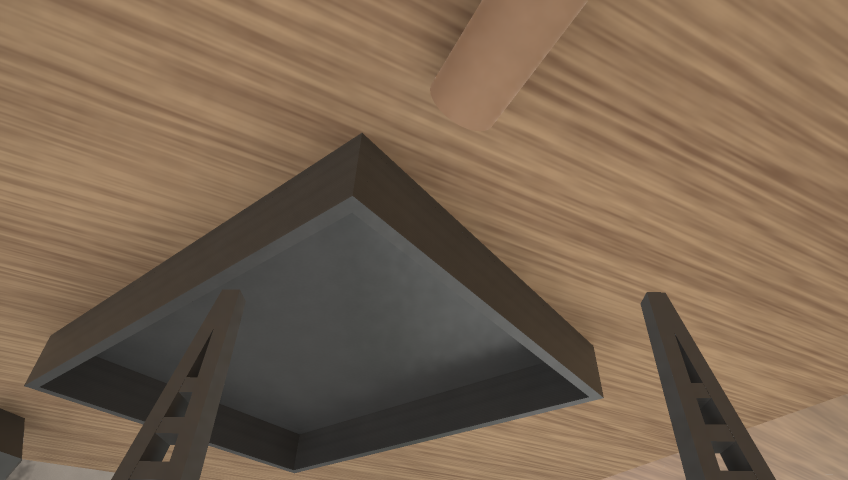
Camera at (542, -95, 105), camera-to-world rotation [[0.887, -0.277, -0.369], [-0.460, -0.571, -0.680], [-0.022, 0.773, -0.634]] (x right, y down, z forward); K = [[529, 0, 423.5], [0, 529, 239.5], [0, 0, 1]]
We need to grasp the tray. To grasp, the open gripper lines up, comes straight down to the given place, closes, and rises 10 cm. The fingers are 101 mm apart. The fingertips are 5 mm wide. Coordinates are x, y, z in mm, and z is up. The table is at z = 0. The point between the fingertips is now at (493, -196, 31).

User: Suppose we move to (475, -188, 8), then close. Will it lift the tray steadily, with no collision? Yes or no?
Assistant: No

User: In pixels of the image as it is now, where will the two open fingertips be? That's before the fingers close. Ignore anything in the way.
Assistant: (195, 227) and (552, 228)

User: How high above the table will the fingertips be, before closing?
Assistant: 8 mm

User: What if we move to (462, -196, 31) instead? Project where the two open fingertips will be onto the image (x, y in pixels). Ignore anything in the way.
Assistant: (157, 322) and (524, 325)

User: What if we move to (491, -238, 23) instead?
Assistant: (335, 340) and (653, 343)
